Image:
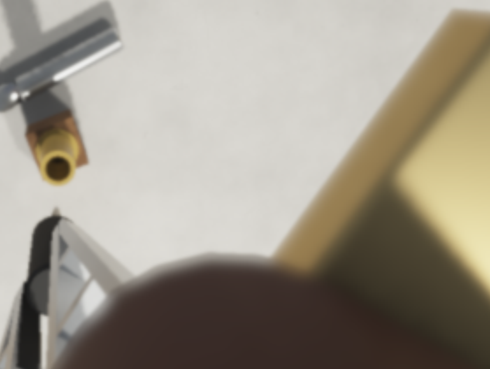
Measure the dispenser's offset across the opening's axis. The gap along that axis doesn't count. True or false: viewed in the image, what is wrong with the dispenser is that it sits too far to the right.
False
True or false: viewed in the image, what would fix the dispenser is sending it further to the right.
True
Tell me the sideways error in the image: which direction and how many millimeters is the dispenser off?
Left, 1.1 mm
